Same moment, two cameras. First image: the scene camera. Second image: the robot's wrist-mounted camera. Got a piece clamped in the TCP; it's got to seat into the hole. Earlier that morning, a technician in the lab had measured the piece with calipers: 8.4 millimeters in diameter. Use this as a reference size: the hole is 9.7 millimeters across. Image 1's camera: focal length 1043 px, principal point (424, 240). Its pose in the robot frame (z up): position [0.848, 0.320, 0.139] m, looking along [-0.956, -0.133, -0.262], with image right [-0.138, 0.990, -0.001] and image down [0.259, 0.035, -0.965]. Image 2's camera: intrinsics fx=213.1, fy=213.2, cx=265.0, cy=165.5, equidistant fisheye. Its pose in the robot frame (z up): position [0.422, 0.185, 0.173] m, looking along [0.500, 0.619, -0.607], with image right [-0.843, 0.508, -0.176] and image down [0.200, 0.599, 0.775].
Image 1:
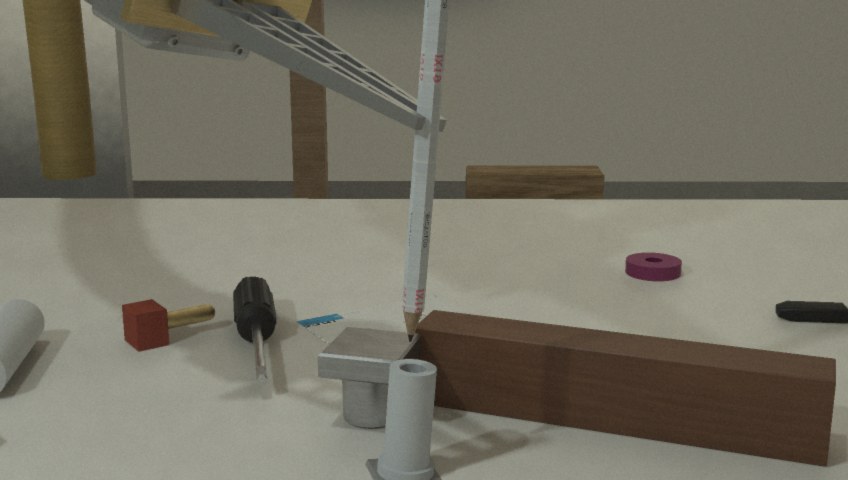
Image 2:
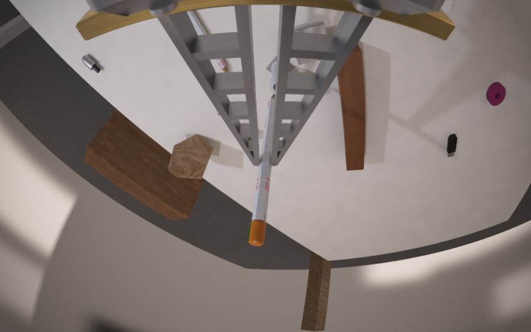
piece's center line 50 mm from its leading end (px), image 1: (420, 206)
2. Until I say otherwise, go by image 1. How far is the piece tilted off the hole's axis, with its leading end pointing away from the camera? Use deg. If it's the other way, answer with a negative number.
-1
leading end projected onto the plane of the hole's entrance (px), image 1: (408, 369)
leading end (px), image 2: (273, 94)
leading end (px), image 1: (410, 341)
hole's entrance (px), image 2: (278, 87)
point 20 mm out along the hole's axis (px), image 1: (417, 315)
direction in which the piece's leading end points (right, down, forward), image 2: [0.10, -0.81, 0.58]
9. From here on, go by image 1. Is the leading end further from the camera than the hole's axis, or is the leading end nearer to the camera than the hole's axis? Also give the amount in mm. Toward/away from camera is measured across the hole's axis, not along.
nearer, 2.8 mm
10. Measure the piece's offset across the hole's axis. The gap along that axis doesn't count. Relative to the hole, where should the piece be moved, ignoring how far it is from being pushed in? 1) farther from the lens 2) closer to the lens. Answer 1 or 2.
1
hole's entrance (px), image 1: (413, 367)
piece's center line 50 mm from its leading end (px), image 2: (269, 131)
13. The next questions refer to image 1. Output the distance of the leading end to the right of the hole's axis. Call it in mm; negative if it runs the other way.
-1.8
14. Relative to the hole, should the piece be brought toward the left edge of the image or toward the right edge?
It should be brought toward the right edge.
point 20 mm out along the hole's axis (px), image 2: (276, 99)
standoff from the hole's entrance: 10.9 mm
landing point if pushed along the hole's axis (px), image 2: (274, 87)
